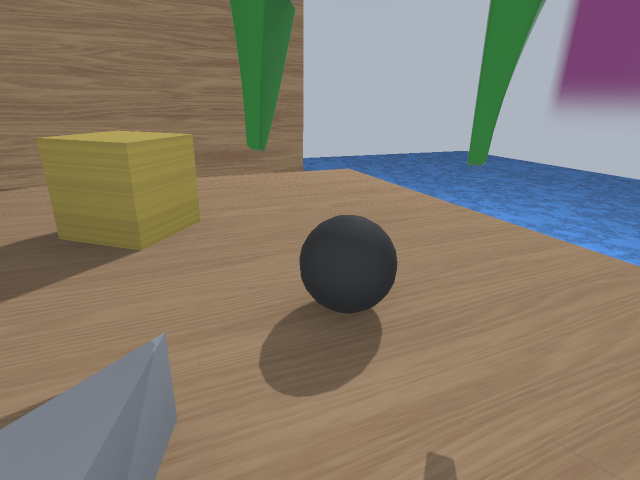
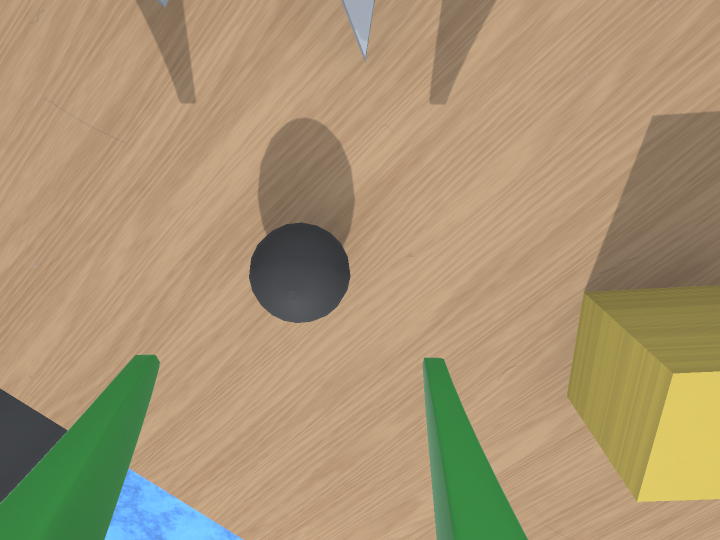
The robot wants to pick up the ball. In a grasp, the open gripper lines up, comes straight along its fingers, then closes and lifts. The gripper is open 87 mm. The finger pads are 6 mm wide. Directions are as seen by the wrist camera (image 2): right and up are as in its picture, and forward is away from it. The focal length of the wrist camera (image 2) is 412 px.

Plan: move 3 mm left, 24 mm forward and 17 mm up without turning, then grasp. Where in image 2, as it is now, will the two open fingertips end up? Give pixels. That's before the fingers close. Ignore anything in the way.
(181, 302) and (406, 304)

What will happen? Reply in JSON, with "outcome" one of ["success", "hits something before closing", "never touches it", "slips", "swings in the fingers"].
{"outcome": "slips"}
